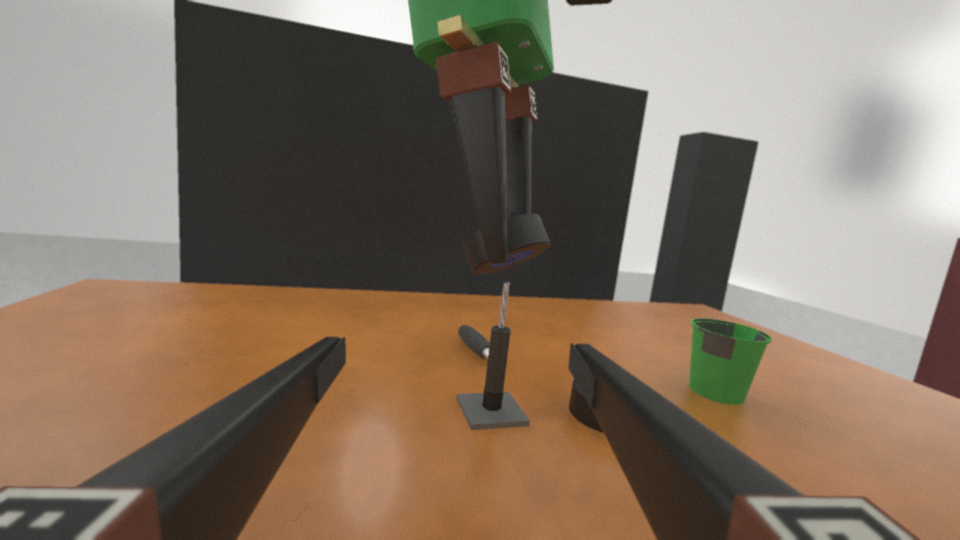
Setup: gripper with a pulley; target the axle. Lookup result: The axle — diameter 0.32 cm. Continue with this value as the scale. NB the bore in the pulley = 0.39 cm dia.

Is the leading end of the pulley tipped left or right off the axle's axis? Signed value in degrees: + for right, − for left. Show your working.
Leading end at (511, 259)
10 mm back along its center line: (505, 242)
If it were straight, that would be at (514, 241)
The difference has a component of 8.4 px left
At about 1.86 px/mm, that's 8.4 / 1.86 = 4.5 mm
Its top leans asin(4.5 / 10) = 27° that way, so its leading end points right
=> +27
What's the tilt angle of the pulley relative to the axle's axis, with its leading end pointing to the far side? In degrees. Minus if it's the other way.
-20
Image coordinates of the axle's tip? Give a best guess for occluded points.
(506, 282)
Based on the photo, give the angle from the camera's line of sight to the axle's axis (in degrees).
79°
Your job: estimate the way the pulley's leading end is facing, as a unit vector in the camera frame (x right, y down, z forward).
[0.33, 0.93, -0.18]
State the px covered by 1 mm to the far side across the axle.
0.4
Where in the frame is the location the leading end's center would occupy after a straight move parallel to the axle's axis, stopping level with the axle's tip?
(509, 282)
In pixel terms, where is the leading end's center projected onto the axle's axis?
(509, 259)
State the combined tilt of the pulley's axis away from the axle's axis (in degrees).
33°
